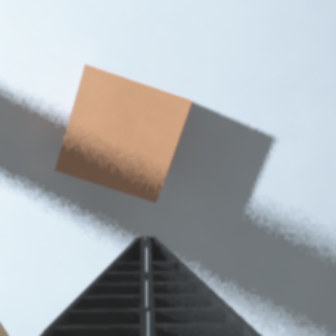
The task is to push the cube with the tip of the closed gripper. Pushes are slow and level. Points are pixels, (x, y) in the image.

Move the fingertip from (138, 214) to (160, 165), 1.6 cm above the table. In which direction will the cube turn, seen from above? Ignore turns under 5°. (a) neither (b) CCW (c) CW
b
